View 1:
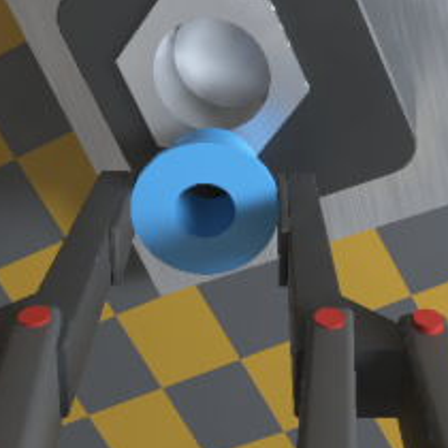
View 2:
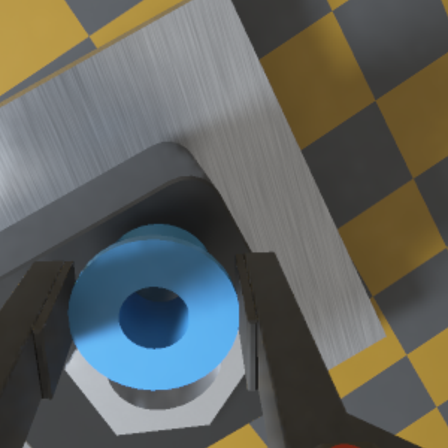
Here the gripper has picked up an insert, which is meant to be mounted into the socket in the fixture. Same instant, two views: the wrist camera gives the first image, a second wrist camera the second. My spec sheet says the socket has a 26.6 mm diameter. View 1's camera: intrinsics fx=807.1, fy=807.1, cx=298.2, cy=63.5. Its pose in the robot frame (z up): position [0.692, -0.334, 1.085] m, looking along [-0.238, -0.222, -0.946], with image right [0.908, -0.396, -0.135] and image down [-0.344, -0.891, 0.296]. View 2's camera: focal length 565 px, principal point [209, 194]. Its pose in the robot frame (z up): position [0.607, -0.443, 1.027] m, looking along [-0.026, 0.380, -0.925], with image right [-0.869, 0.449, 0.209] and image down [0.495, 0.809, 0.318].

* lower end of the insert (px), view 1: [210, 173]
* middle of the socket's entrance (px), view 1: [211, 75]
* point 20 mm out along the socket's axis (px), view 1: [187, 107]
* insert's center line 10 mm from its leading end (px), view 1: [207, 194]
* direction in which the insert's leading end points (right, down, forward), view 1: [-0.04, -0.32, 0.95]
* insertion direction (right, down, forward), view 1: [0.14, -0.30, 0.95]
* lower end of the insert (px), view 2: [159, 274]
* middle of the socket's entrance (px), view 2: [165, 360]
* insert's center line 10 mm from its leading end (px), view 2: [156, 298]
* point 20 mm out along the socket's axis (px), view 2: [179, 422]
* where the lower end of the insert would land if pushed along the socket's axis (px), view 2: [157, 270]
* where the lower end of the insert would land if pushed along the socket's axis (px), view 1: [212, 169]
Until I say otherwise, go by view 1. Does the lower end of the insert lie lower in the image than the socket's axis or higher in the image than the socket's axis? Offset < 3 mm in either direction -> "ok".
lower
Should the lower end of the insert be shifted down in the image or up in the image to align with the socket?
up
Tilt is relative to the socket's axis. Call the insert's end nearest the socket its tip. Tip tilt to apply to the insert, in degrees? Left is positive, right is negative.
-10°
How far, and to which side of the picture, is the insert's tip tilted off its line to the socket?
10° to the left
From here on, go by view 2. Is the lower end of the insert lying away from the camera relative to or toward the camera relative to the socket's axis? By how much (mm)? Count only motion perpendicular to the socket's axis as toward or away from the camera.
toward, 22.5 mm
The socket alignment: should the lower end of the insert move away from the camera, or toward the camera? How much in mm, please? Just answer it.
away, 22.5 mm
